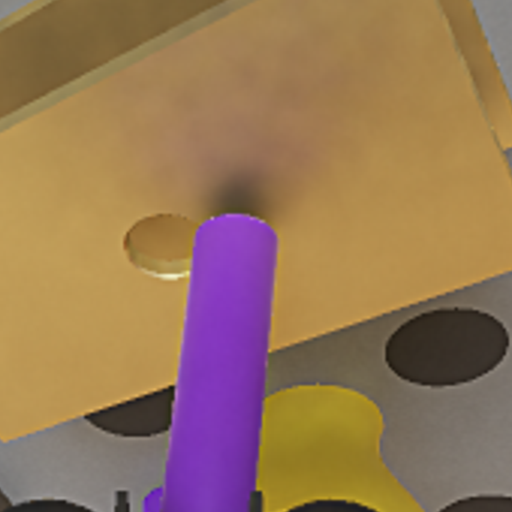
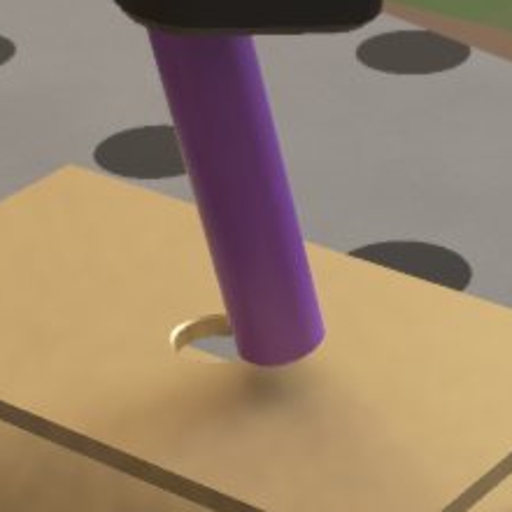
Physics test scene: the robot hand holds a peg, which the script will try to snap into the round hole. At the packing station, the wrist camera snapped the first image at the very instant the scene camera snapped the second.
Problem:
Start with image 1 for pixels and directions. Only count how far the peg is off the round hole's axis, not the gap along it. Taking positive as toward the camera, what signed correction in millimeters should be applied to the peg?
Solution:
-4.1 mm
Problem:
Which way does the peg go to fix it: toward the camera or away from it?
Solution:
Away from the camera, 4.1 mm.
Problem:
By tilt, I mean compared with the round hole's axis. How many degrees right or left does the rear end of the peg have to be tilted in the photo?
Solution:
3° right.
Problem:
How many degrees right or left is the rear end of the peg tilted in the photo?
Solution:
3° left.
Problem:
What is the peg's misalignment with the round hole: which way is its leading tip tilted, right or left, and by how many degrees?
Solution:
Right, 3 degrees
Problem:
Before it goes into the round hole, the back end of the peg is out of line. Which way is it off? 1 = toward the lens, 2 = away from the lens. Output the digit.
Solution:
2
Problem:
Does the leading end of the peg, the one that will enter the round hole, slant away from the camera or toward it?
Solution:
toward
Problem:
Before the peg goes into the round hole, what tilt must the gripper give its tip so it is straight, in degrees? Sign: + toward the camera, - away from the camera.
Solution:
-11°
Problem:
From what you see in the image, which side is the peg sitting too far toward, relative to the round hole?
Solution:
The right
